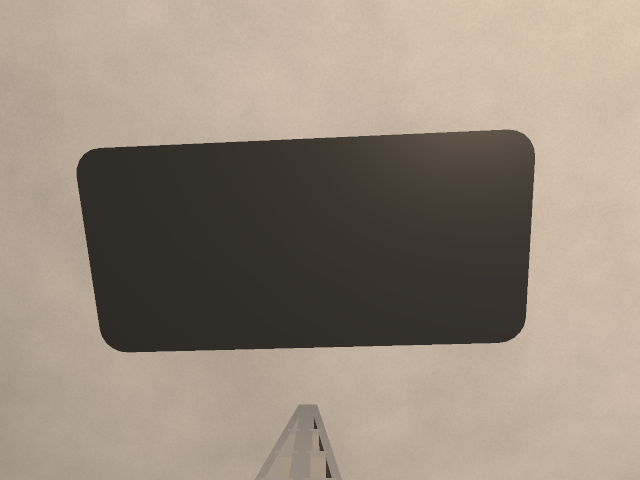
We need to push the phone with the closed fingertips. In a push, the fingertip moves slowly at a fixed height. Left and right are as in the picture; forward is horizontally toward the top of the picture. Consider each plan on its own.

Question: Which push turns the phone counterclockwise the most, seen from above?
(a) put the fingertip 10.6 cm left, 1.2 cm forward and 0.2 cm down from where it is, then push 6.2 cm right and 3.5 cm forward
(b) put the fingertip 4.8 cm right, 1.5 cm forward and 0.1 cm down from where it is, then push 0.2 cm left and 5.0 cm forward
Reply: (b)
